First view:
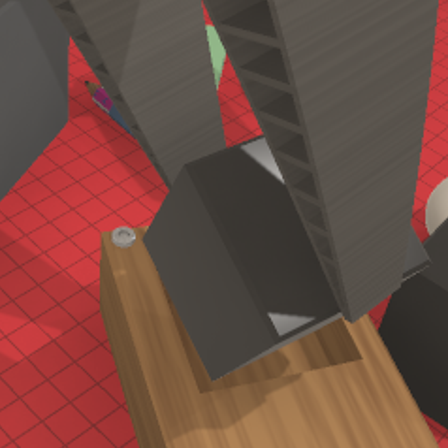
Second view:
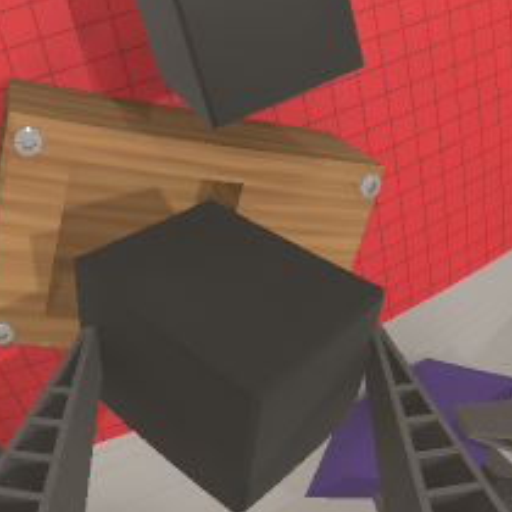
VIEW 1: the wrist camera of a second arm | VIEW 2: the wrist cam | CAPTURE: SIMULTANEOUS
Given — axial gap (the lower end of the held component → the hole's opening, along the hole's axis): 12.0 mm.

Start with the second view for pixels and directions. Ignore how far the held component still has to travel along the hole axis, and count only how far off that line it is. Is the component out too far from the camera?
Yes
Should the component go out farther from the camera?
No
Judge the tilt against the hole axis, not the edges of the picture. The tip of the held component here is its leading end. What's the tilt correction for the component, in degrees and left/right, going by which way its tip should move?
24° right
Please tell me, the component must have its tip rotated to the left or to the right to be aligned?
To the right.
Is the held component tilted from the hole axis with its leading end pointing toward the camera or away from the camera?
toward
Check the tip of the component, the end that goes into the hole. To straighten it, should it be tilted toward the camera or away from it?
Away from it
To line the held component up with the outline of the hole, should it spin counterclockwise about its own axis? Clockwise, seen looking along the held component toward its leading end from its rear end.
no
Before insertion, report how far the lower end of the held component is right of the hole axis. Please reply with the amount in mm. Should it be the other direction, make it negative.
-4
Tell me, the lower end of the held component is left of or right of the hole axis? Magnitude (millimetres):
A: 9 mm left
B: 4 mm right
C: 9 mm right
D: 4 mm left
D
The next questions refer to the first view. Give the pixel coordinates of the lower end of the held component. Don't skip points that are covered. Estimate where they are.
[243, 280]
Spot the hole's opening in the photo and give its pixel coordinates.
[255, 310]
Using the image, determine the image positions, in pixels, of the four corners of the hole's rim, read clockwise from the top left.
[154, 263], [301, 240], [363, 359], [199, 393]
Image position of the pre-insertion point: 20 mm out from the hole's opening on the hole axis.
[267, 259]
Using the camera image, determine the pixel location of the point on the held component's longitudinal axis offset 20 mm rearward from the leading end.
[267, 258]
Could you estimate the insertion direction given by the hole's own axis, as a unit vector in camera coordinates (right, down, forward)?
[-0.07, 0.77, 0.64]
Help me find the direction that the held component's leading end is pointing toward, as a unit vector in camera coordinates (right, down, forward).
[-0.20, 0.39, 0.90]
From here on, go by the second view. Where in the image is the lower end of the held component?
[144, 292]
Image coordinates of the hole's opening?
[142, 252]
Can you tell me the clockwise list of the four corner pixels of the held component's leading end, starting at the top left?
[75, 258], [203, 202], [198, 316], [86, 379]
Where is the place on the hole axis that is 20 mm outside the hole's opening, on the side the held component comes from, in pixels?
[162, 294]
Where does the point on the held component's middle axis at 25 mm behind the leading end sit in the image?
[219, 346]
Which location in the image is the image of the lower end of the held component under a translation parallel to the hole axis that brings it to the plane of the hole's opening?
[134, 267]
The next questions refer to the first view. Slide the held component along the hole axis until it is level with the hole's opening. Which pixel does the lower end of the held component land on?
[237, 310]
